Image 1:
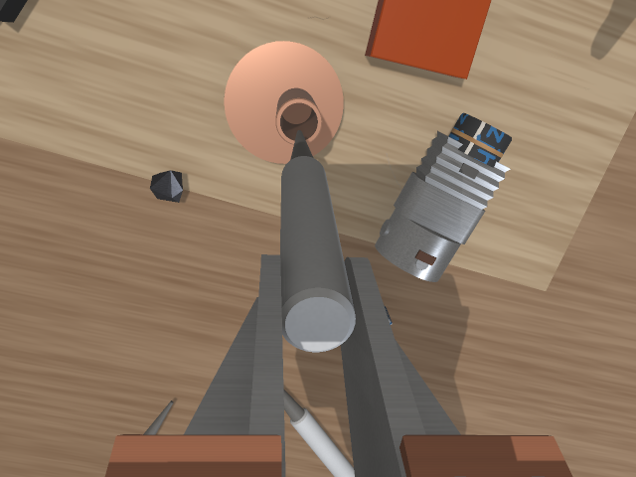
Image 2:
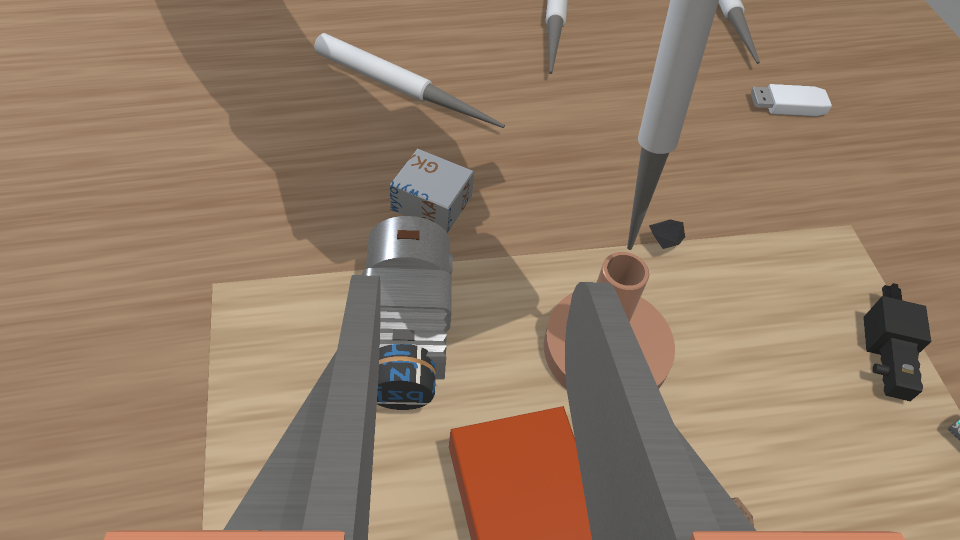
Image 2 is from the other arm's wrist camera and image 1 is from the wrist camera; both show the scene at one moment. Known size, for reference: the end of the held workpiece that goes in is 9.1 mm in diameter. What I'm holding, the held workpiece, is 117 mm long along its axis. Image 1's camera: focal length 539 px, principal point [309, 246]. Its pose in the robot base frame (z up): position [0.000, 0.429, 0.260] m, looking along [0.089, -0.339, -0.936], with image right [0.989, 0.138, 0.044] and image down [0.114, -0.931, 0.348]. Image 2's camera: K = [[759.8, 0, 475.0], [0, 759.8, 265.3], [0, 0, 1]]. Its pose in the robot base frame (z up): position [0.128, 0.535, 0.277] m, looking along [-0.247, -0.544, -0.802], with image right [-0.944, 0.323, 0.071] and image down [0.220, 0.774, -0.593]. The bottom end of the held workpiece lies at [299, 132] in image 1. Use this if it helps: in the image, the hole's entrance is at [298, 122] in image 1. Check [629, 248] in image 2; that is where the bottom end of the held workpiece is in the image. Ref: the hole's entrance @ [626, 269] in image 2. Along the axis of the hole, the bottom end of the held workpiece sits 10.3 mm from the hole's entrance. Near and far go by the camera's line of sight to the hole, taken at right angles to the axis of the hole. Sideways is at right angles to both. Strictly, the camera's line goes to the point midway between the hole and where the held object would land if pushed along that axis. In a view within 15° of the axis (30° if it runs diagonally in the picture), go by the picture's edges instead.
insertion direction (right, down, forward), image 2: [-0.07, 0.59, 0.80]

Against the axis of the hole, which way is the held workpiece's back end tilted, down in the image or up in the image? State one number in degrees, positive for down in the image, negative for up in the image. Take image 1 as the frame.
5.9
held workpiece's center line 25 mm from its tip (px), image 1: [301, 153]
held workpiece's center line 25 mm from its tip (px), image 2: [643, 195]

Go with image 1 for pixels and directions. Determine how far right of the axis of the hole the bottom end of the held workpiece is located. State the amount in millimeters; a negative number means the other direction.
0
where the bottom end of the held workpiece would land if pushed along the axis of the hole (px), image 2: [623, 265]

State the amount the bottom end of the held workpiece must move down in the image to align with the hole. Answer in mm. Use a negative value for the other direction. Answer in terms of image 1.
-2

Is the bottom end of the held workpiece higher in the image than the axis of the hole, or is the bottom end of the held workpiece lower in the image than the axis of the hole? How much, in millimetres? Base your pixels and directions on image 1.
lower, 2 mm
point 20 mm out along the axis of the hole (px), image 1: [300, 130]
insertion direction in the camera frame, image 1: [-0.04, -0.35, 0.94]
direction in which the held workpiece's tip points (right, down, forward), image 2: [-0.03, 0.67, 0.74]
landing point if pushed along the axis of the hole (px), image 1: [298, 128]

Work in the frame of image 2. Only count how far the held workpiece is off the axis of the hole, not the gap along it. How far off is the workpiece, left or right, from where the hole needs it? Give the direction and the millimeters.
2 mm left

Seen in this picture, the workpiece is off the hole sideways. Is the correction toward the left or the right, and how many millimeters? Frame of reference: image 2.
Toward the right, 2 mm

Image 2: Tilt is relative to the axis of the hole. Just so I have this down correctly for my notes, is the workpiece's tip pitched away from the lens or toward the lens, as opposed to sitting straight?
Toward
